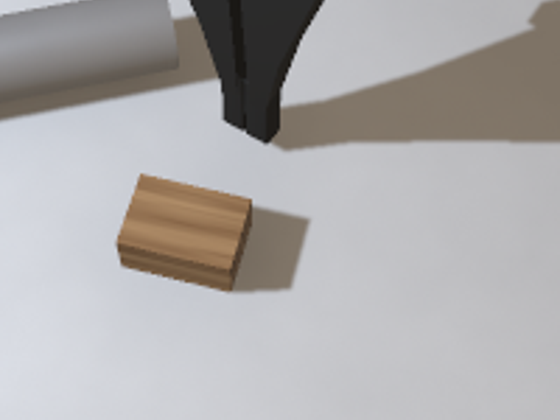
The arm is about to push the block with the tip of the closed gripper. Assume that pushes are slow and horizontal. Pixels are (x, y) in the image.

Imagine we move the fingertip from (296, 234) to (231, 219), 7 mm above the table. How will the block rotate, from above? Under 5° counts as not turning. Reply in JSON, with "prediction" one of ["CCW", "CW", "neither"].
{"prediction": "CCW"}
